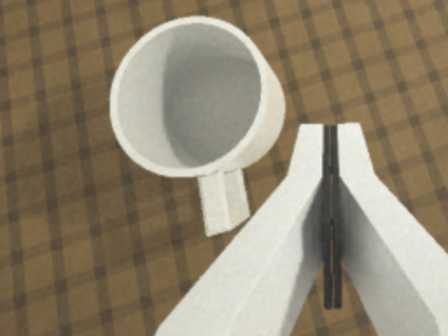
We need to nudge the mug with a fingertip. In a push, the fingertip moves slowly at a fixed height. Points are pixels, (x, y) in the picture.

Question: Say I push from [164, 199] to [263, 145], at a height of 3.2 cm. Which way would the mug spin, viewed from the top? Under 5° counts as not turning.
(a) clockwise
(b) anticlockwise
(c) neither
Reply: b
